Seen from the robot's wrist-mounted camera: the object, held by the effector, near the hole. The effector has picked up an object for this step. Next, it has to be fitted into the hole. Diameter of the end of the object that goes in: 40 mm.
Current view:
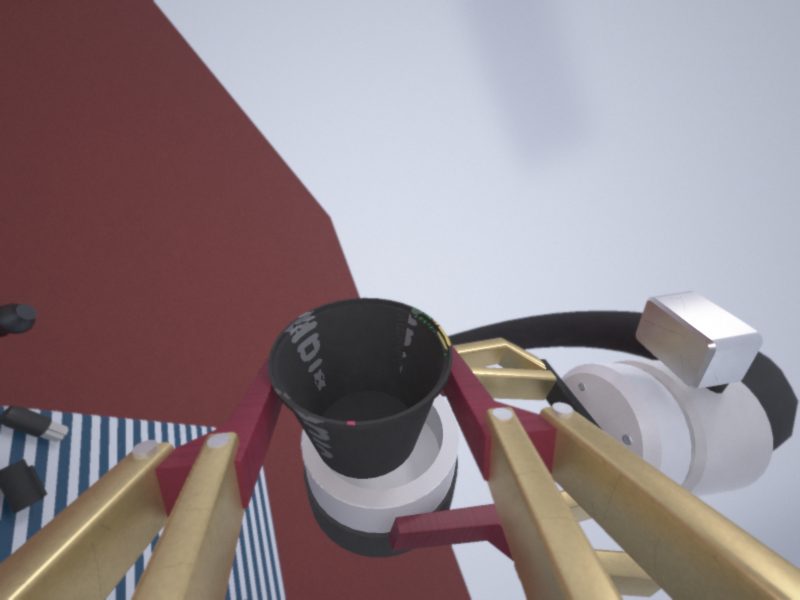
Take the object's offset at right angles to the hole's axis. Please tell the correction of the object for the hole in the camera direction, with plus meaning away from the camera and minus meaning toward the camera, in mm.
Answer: +4.8 mm
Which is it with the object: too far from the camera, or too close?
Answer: Too close to the camera, 4.8 mm.
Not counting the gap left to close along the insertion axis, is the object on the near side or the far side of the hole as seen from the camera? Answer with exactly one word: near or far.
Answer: near
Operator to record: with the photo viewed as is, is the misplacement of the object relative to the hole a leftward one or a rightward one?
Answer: Leftward
